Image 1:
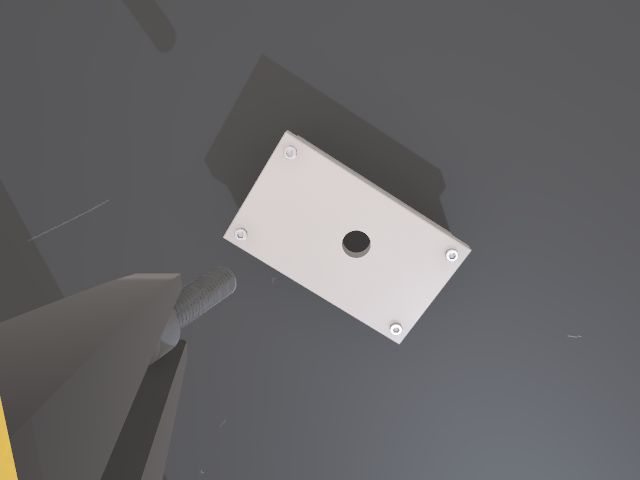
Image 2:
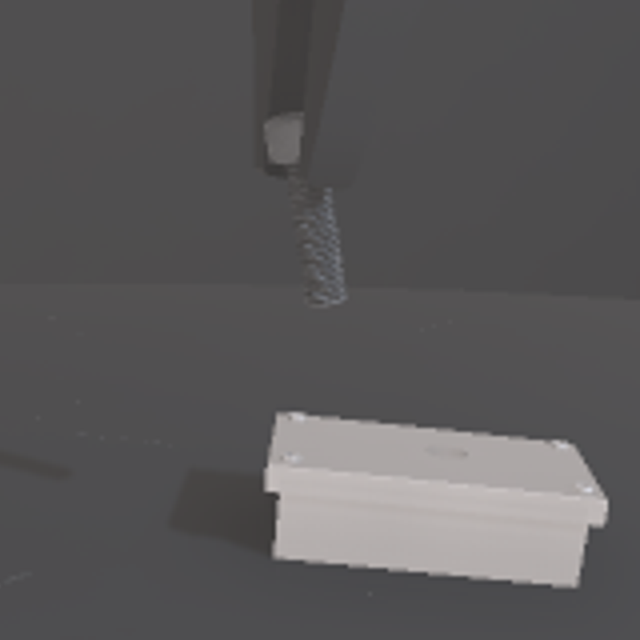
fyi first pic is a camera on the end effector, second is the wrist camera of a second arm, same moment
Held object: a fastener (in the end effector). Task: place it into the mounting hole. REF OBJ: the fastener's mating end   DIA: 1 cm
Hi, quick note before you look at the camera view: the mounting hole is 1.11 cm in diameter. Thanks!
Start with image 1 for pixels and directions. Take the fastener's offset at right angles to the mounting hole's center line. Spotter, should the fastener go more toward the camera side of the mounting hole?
Yes
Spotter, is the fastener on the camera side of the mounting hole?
No
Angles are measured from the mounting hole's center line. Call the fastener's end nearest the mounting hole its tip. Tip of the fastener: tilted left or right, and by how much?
Right by 15.4°
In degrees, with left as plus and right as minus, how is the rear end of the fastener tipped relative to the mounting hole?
+15.4°
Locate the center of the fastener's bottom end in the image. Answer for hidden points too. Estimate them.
(223, 280)
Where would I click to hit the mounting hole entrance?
(356, 244)
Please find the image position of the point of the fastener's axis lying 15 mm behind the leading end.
(197, 297)
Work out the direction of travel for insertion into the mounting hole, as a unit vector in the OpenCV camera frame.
[0.07, -0.29, 0.95]
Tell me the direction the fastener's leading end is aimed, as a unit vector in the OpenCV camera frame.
[0.34, -0.25, 0.91]
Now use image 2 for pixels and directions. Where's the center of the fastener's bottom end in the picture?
(326, 300)
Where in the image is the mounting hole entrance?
(446, 452)
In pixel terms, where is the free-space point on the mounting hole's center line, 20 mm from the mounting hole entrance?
(456, 378)
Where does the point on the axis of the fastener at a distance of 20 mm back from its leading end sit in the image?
(313, 218)
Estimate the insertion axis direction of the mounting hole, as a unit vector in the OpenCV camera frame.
[-0.11, 0.93, 0.36]
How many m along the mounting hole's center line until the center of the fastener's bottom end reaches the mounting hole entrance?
0.0405 m
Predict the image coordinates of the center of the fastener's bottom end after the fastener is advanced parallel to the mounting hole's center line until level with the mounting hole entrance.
(309, 464)
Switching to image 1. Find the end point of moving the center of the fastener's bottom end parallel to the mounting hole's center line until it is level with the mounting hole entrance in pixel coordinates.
(249, 243)
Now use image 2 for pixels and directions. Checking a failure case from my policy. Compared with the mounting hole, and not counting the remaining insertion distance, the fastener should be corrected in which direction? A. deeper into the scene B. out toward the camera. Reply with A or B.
A
